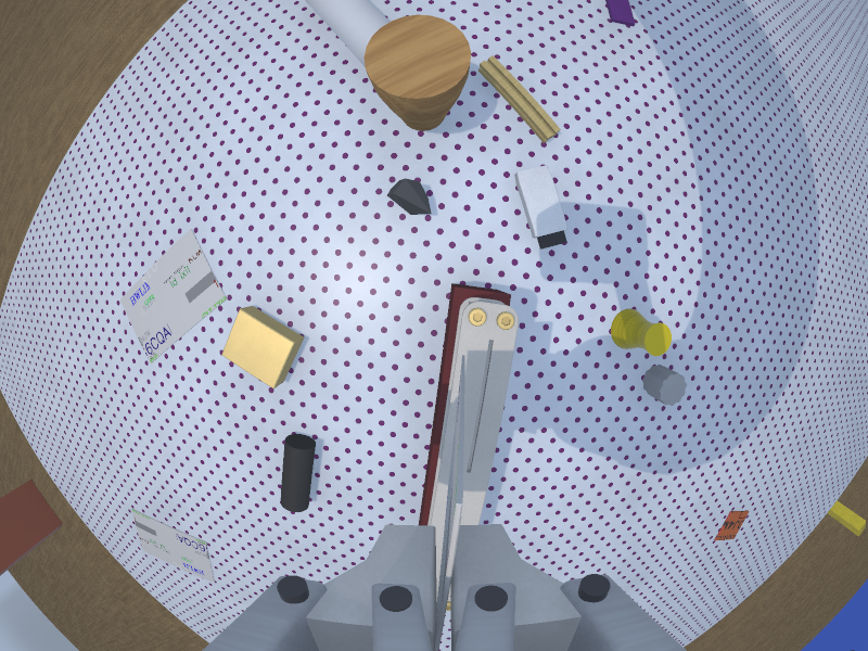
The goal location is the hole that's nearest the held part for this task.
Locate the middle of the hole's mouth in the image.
[479, 410]
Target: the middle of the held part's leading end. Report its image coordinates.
[456, 427]
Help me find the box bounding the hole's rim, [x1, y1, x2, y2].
[466, 341, 493, 471]
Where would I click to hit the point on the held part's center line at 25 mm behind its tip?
[453, 460]
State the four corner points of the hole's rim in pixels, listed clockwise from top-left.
[488, 341], [493, 342], [470, 471], [466, 470]
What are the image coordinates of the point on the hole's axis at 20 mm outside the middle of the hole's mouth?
[485, 432]
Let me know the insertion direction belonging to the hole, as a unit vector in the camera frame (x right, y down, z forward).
[0.01, -0.15, 0.99]
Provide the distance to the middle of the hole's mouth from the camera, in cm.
14.6 cm
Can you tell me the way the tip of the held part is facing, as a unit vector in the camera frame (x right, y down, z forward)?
[0.08, -0.15, 0.99]
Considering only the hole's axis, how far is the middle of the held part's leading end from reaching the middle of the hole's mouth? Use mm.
7.0 mm
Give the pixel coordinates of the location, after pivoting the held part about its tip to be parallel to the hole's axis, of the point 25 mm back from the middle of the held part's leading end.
[459, 459]
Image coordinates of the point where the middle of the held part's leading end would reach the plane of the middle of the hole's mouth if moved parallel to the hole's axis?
[455, 419]
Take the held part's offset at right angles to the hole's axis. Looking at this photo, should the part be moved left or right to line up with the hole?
It should be moved right.
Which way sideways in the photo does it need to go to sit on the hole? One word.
right
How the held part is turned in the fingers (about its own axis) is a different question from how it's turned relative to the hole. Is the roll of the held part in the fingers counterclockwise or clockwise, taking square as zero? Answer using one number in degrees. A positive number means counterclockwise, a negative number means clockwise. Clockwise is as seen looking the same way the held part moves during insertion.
-5
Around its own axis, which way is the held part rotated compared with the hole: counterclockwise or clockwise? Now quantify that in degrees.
3° counterclockwise
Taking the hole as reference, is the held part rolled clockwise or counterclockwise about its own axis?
Counterclockwise
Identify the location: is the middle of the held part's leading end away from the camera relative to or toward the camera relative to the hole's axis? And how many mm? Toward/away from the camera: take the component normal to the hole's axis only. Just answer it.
1.8 mm away
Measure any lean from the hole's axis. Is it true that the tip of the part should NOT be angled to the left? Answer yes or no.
no
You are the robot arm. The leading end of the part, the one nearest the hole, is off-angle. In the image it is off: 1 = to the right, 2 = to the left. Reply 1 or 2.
1
